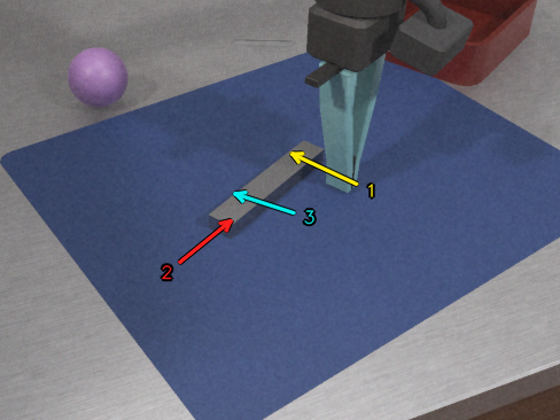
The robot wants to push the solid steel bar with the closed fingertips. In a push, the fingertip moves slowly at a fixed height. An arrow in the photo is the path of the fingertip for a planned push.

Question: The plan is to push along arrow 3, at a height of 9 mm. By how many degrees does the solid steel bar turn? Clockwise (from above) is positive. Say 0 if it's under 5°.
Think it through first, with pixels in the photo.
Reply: The push goes from (293, 212) to (235, 193).
In the photo, it goes mostly left.
The center of mass is at (269, 186).
The push's line passes below the center of mass.
Pushing left, below the center of mass, turns it clockwise.
Answer: 29
